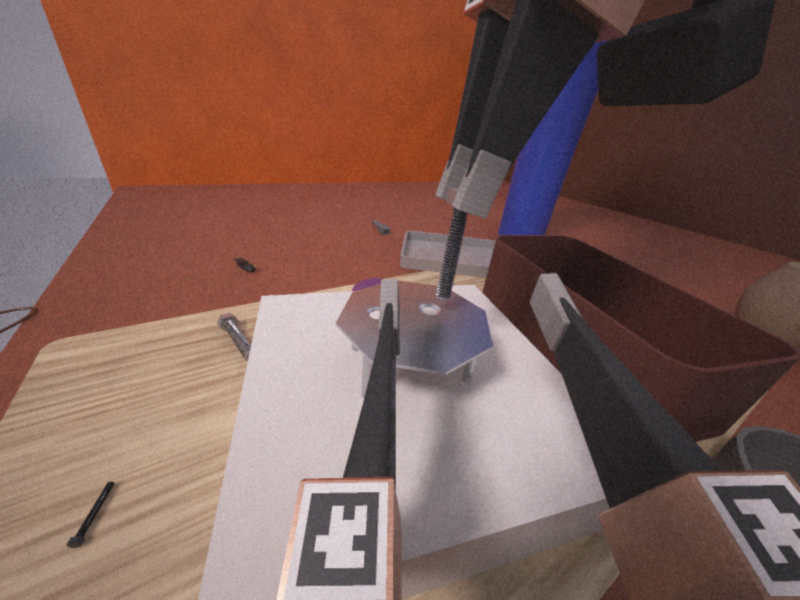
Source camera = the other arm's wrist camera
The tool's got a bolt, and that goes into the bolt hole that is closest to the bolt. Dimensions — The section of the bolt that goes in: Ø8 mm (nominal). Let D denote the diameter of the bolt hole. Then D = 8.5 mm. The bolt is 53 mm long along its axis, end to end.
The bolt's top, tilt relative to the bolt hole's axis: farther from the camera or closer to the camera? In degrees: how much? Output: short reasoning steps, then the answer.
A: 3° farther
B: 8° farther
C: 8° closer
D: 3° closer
If it were straight, the bolt would be seen about 61° from end-on
It's seen about 69° from end-on
Its top leans 69 - 61 = 8° farther from the camera, so its leading end points closer to the camera
So: B
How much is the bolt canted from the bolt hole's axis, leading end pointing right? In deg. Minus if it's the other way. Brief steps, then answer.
Leading end at (442, 296)
30 mm back along its center line: (454, 239)
If it were straight, that would be at (453, 241)
The difference has a component of 1.4 px right
At about 2.14 px/mm, that's 1.4 / 2.14 = 0.7 mm
Its top leans asin(0.7 / 30) = 1° that way, so its leading end points left
So: -1
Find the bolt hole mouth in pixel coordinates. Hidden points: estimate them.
(429, 309)
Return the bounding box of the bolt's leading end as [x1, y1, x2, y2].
[435, 294, 450, 299]
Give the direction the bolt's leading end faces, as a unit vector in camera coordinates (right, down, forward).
[-0.14, 0.91, 0.39]
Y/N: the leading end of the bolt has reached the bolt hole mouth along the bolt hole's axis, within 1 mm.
No
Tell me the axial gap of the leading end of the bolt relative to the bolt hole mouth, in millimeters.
8.6
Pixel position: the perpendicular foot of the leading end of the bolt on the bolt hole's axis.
(432, 295)
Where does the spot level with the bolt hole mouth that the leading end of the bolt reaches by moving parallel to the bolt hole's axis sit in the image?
(440, 310)
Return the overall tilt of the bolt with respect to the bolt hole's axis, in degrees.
8
